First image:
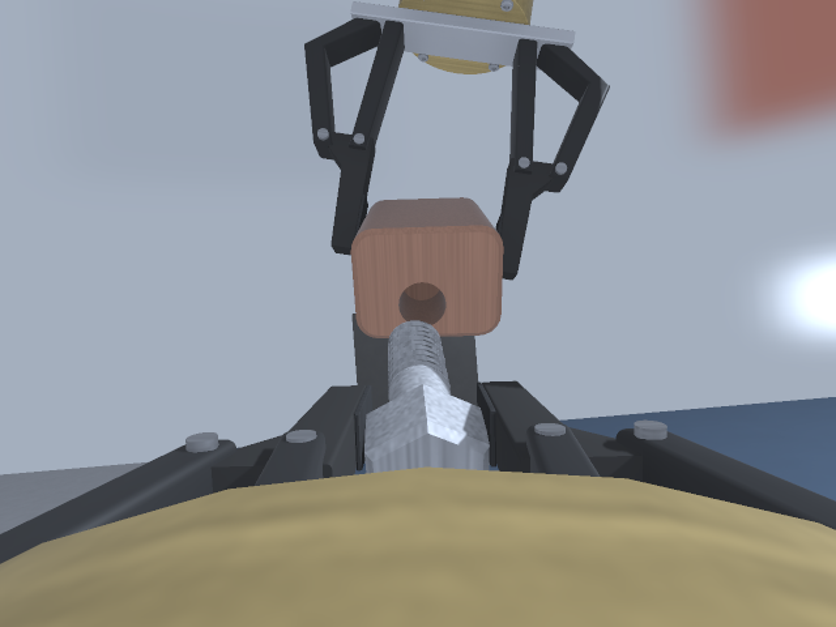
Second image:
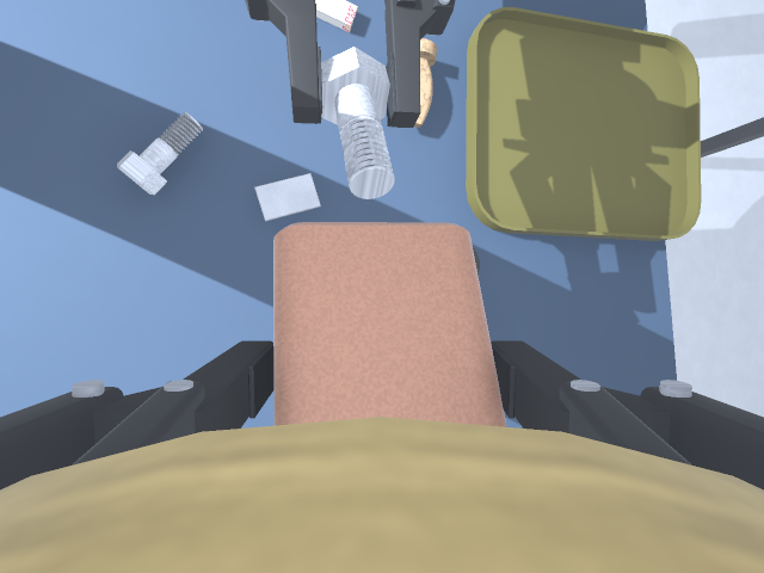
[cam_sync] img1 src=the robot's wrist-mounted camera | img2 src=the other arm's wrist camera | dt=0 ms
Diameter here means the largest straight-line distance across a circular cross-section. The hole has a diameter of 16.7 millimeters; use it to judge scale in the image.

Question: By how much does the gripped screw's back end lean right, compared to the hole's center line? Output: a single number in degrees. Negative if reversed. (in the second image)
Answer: -4
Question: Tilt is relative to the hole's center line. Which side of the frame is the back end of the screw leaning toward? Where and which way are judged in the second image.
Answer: Left
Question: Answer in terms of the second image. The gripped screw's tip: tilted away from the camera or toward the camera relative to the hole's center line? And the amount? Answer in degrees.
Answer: Toward, 6°
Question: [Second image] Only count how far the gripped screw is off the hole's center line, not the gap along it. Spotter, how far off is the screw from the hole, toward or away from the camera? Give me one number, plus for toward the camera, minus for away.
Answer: -1.3 mm
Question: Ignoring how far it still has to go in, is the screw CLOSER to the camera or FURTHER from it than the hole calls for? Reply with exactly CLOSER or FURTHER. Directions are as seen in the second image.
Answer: FURTHER
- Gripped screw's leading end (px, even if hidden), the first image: [414, 342]
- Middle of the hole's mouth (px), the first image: [422, 305]
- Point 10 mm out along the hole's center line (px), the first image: [422, 315]
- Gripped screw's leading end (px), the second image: [372, 184]
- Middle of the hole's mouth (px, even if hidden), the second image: [372, 265]
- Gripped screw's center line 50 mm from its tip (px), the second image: [351, 86]
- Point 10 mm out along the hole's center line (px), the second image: [369, 237]
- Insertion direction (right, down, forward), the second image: [0.09, 0.92, -0.39]
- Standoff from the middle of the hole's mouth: 30.4 mm
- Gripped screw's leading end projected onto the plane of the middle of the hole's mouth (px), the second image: [380, 266]
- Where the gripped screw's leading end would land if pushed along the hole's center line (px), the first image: [414, 307]
